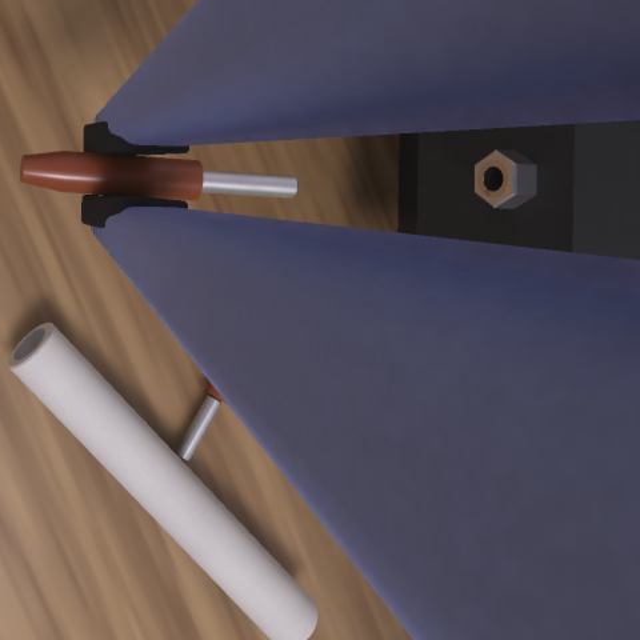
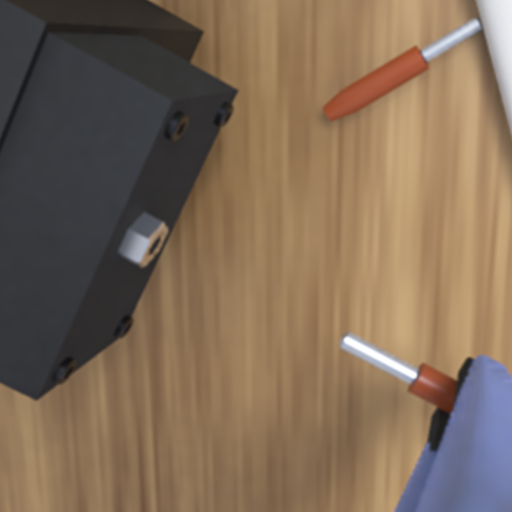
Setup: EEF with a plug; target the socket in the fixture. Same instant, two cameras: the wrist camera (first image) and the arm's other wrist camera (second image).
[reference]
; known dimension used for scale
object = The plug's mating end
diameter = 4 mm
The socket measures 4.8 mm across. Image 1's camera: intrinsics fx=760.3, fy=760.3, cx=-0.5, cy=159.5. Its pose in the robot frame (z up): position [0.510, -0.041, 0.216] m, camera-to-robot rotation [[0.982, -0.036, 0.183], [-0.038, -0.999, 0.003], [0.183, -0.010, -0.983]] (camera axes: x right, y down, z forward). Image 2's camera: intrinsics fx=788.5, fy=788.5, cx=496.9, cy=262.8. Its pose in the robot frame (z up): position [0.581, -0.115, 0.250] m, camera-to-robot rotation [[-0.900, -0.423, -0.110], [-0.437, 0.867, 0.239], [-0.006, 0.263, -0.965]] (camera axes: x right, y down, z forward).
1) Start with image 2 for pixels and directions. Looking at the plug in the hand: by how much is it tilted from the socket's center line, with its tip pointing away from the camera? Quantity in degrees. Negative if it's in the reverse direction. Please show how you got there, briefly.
If it were straight, the plug would be seen about 90° from end-on
It's seen about 95° from end-on
Its tail end leans 95 - 90 = 5° farther from the camera, so its tip points closer to the camera
Final answer: -5
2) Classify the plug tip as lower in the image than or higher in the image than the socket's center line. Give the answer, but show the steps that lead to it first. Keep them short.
Tip at (341, 338), socket at (154, 245)
Gap along the axis ≈ 43.3 mm
Pushed straight in, it lands at (152, 239)
Its miss has a component of 5.1 px up in the image
Scale that way ≈ 4.92 px/mm
Offset = 5.1 / 4.92 = 1.0 mm
Final answer: Higher
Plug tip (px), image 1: (294, 187)
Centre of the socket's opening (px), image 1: (493, 178)
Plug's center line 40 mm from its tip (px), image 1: (71, 172)
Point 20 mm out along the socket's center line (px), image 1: (399, 175)
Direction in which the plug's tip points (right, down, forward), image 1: [0.99, 0.07, 0.10]
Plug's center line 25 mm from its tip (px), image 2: (443, 391)
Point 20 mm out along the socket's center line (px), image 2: (241, 291)
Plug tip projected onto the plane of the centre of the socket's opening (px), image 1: (507, 192)
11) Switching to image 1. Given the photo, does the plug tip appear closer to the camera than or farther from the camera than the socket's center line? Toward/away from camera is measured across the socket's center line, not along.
Closer
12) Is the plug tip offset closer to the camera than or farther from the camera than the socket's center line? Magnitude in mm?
Closer, 3.2 mm
